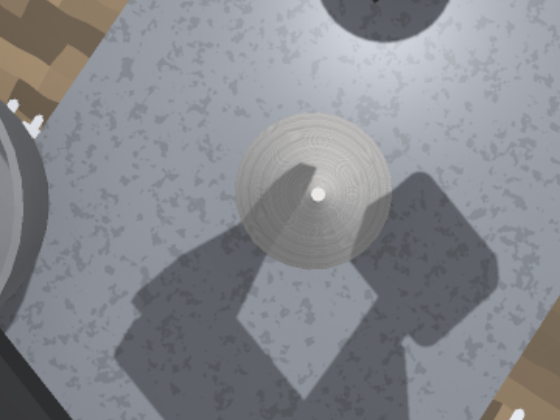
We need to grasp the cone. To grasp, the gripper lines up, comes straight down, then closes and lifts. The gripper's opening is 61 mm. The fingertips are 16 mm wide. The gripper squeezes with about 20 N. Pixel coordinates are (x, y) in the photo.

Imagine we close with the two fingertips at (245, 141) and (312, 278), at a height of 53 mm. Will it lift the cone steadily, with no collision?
No.
